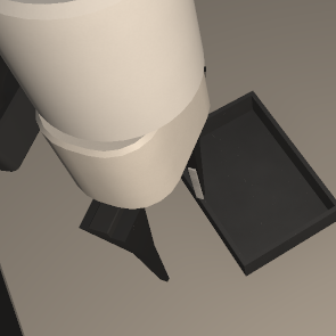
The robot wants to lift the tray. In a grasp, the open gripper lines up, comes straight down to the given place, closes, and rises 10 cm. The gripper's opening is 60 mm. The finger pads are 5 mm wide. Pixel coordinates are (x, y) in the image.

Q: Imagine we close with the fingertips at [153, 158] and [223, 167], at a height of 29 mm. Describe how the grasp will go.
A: The fingers miss it, and close on air.
